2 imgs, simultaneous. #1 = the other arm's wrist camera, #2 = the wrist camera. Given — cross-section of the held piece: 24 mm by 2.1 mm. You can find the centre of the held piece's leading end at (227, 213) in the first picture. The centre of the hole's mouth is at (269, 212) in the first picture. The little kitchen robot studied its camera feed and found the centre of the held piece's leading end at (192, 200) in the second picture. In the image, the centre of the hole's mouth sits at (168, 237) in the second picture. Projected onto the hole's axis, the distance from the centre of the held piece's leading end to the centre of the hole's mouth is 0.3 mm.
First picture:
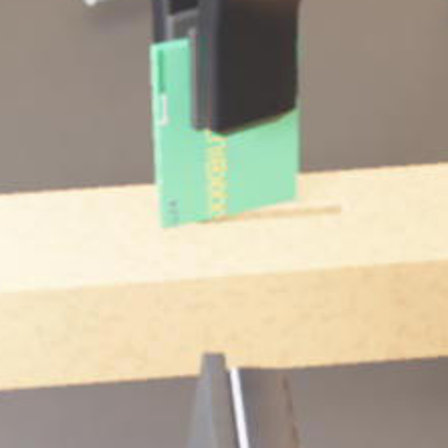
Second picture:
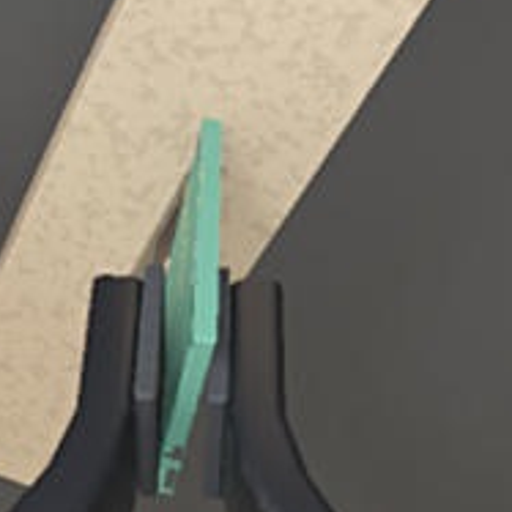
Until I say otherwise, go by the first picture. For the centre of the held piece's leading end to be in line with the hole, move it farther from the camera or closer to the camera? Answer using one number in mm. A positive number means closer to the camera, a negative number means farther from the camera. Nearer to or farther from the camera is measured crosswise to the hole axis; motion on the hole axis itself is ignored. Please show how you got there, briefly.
The first picture: leading end at (227, 213), hole at (269, 212)
The second picture: leading end at (192, 200), hole at (168, 237)
Let g be the gap along the axis, d the offset away from the first picture's camera, and s the offset to the right in the first picture
s ≈ -6.9 mm
In the first picture it looks -0.7 mm out along the axis: 0.82 g + 0.57 d + 0.01 s = -0.7
In the second picture it looks 1.7 mm across the axis (right is positive): 0.9 d - 0.44 s = 1.7
Solving: g = 0.3 mm, d = -1.5 mm
Answer: -1.5
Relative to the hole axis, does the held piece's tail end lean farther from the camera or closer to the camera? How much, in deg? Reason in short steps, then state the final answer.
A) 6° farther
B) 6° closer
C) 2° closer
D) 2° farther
If it were straight, the held piece would be seen about 55° from end-on
It's seen about 61° from end-on
Its tail end leans 61 - 55 = 6° farther from the camera, so its leading end points closer to the camera
Answer: A
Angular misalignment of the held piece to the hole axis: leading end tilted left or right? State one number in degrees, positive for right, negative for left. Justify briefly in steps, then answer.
Leading end at (227, 213)
10 mm back along its center line: (227, 159)
If it were straight, that would be at (230, 162)
The difference has a component of 3.6 px left
At about 6.2 px/mm, that's 3.6 / 6.2 = 0.6 mm
Its tail end leans asin(0.6 / 10) = 3° that way, so its leading end points right
Answer: 3
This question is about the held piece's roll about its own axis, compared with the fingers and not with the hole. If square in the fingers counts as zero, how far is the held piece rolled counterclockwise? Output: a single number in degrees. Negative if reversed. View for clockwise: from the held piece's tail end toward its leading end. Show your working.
Across its leading end, its midline runs from (160, 227) to (293, 198)
Square in the fingers, that would run from (165, 233) to (287, 193)
So it's rolled about 9° clockwise
Answer: -9
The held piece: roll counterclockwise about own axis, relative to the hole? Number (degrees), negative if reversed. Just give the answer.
13
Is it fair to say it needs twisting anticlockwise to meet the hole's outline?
No
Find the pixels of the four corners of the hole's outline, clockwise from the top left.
(195, 212), (341, 202), (345, 211), (198, 222)
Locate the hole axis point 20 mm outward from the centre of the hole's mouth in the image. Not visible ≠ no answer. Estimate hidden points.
(278, 108)
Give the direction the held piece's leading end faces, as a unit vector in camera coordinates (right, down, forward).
[0.08, 0.86, 0.50]
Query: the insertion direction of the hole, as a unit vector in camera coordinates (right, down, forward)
[0.04, 0.81, 0.58]
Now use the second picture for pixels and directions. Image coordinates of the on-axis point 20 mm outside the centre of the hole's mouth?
(139, 364)
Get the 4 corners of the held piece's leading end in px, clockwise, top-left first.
(202, 116), (221, 119), (183, 275), (166, 272)
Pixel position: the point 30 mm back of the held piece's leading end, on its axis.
(182, 406)
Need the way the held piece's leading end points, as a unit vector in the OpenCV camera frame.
[0.02, -0.64, 0.77]
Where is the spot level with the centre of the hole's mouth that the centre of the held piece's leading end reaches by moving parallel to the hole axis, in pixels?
(192, 198)
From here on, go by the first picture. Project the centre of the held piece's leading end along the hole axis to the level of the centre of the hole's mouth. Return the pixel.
(227, 214)
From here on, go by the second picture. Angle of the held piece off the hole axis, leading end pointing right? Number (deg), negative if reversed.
-6
